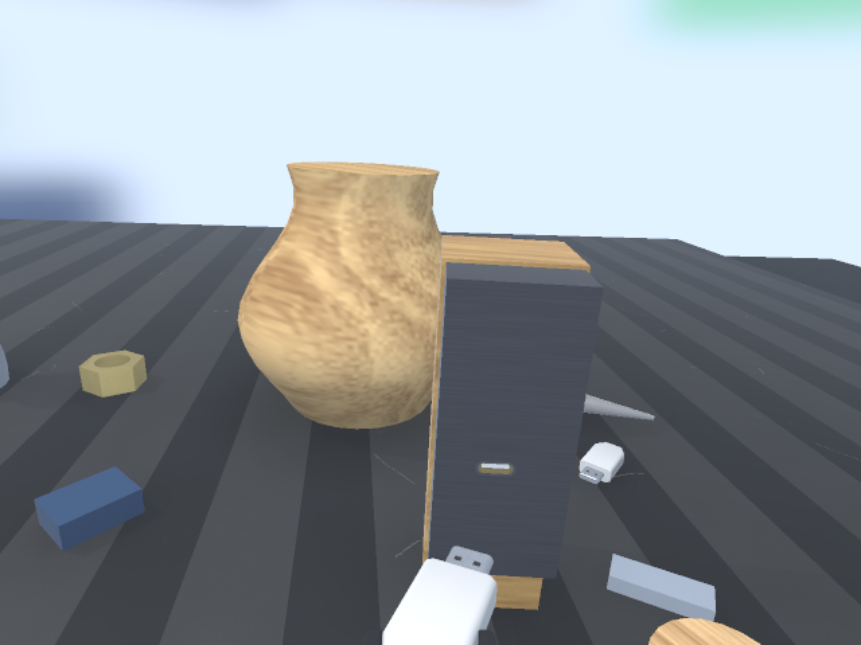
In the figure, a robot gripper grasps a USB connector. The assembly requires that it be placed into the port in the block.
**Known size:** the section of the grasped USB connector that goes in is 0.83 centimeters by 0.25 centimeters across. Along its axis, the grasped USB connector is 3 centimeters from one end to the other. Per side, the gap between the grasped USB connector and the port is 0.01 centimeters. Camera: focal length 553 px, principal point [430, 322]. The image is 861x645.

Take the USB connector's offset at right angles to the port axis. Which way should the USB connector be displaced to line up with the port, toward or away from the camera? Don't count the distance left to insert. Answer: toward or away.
away
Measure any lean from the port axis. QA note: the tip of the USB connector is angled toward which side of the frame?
Right
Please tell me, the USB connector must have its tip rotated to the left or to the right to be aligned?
To the left.
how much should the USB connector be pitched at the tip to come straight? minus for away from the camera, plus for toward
+5°
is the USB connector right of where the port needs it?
no
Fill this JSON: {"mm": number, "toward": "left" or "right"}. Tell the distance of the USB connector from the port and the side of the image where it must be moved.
{"mm": 7, "toward": "right"}
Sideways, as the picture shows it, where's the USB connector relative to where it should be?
Too far left
